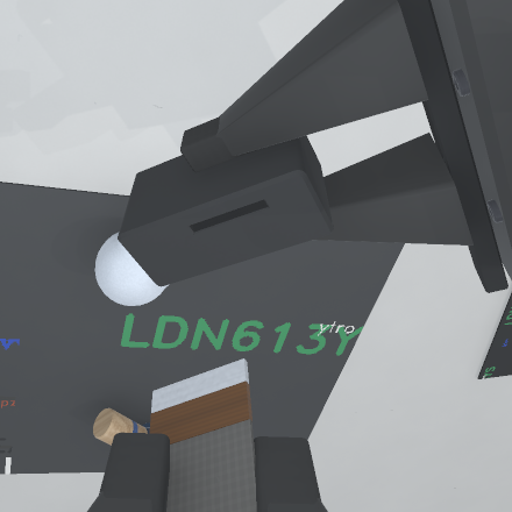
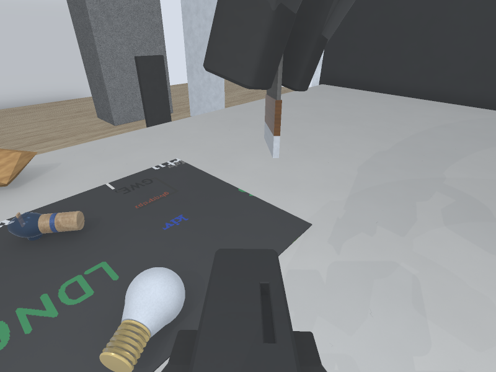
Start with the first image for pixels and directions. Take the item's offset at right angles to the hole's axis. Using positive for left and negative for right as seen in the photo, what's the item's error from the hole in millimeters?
+3.6 mm

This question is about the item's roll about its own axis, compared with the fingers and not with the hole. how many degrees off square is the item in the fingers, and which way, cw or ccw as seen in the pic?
30° ccw

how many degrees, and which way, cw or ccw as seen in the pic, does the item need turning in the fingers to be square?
30° cw

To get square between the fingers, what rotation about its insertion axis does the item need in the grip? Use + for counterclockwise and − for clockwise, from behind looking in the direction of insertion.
-30°

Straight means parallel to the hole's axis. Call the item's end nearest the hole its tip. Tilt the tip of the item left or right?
Right

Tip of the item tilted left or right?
Left

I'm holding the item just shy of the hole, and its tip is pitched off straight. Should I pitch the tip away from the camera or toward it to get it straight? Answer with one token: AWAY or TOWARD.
TOWARD

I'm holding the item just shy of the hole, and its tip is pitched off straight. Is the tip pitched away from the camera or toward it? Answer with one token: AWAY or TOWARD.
AWAY

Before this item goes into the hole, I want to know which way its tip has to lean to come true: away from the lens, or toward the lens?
Toward the lens

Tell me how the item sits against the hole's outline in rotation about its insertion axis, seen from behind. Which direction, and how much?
Counterclockwise, 2 degrees

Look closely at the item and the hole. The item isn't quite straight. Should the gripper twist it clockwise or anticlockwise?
clockwise

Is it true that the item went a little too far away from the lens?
Yes
